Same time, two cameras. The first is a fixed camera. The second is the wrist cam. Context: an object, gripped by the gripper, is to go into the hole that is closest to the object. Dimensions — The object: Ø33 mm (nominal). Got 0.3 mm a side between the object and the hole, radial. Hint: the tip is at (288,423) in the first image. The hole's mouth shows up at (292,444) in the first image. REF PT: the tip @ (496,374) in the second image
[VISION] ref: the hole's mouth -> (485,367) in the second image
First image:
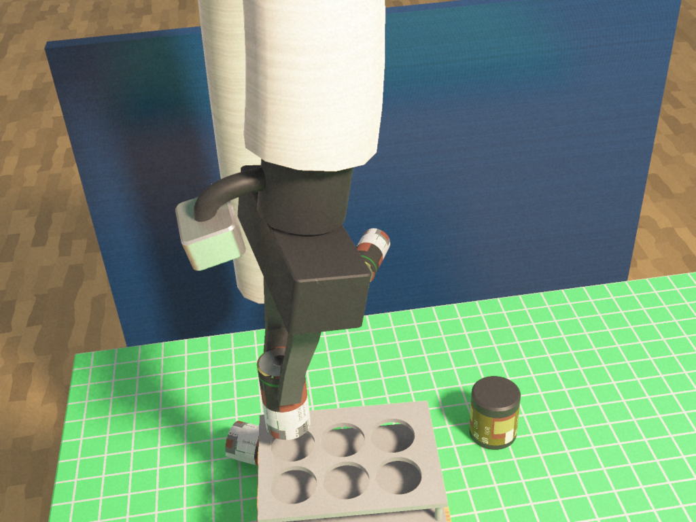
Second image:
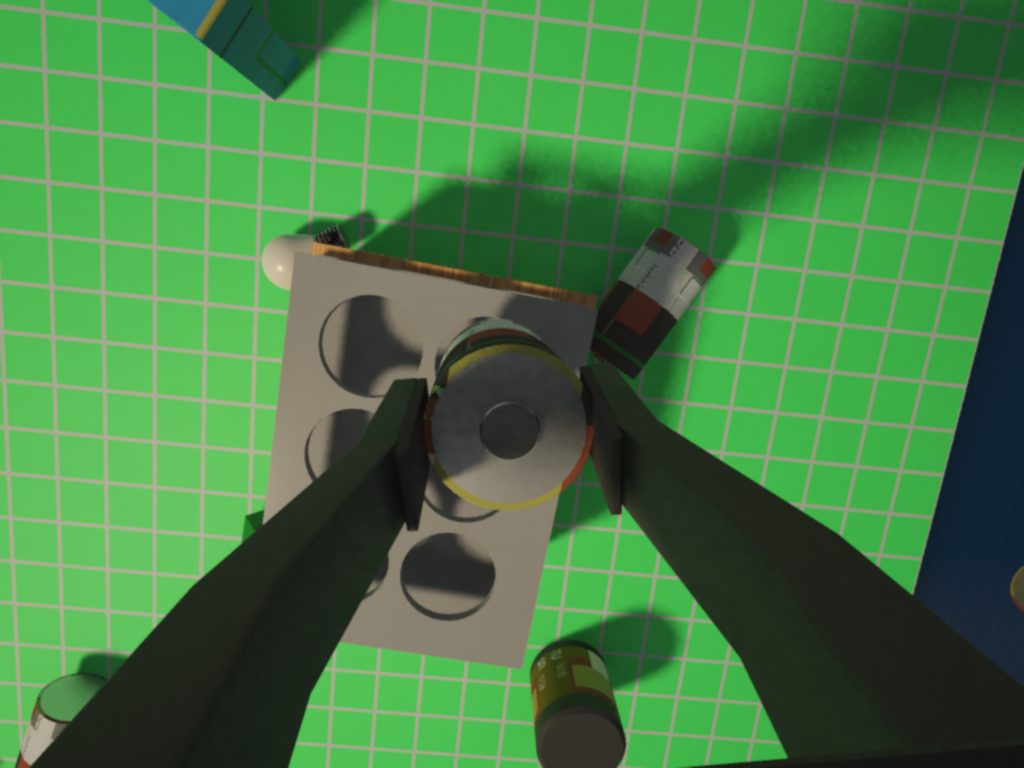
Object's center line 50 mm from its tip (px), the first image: (281,373)
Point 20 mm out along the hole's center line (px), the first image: (290,425)
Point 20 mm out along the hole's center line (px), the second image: (484,378)
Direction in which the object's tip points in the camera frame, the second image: [-0.07, -0.19, 0.98]
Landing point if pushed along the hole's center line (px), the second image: (496,365)
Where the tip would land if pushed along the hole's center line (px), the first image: (290,440)

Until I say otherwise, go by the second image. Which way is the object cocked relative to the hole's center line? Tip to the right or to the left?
Left

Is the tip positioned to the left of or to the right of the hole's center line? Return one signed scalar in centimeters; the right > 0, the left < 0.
0.4

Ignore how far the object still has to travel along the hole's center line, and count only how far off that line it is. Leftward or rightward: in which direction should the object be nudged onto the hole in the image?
Leftward

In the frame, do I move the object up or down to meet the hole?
down

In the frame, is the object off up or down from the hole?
up

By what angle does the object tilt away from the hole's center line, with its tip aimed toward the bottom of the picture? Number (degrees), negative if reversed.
-0.2

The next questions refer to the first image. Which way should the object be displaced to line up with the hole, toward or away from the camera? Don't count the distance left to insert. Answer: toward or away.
toward
